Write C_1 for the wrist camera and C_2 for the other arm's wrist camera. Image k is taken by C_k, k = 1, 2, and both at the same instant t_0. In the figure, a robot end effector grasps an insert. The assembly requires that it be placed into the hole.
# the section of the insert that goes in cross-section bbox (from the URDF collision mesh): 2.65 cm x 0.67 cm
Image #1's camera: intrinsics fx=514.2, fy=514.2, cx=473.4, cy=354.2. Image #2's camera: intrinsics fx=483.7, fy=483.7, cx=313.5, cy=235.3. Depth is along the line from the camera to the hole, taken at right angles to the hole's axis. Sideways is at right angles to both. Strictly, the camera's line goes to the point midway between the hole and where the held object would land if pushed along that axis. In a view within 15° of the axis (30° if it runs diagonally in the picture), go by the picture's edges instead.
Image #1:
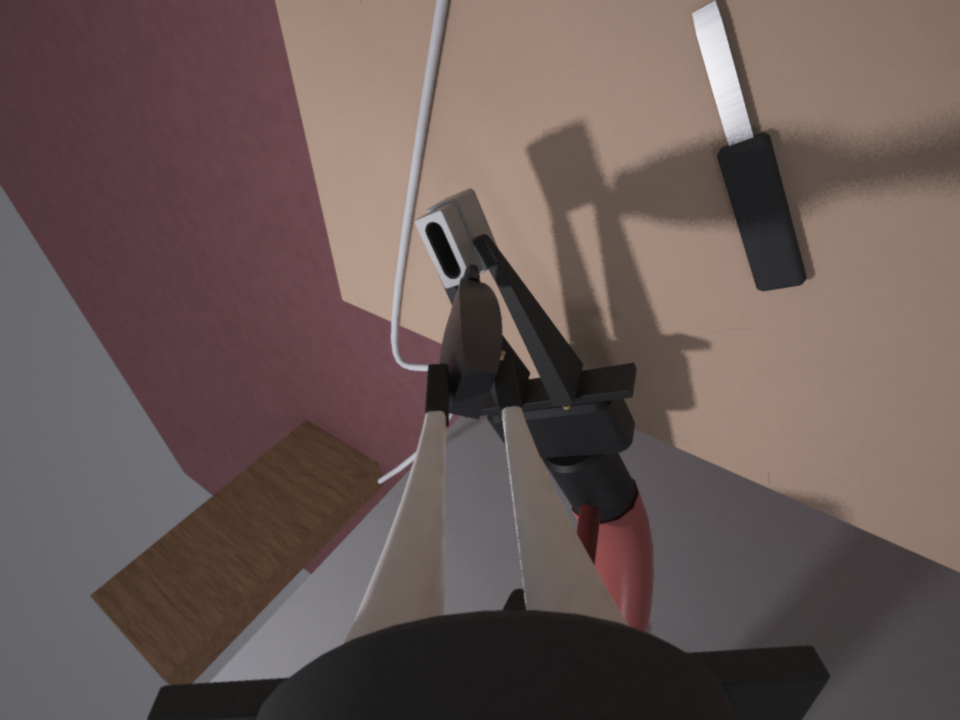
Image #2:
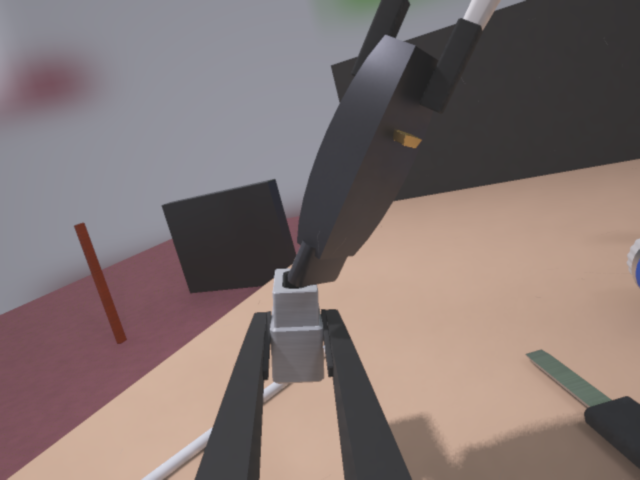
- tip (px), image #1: (466, 287)
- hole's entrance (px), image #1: (443, 251)
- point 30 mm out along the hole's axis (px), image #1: (412, 274)
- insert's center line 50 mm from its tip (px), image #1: (469, 341)
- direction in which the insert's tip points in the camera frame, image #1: [-0.04, -0.54, 0.84]
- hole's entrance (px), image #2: (295, 278)
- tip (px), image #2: (312, 279)
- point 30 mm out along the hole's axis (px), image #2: (292, 205)
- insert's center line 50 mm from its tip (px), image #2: (368, 154)
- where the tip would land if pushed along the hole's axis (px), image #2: (312, 291)
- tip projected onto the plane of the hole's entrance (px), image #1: (470, 284)

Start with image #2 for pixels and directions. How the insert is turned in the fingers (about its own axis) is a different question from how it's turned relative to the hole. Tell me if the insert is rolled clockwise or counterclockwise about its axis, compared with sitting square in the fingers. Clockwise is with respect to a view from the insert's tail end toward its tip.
clockwise

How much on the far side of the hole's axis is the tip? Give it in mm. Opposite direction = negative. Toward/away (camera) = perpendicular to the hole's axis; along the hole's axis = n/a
-19.6

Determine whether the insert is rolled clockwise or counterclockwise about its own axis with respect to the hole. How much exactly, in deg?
clockwise, 42°

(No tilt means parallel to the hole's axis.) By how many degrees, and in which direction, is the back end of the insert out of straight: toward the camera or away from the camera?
11°, toward the camera

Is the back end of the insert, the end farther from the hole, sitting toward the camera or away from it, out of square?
Toward the camera
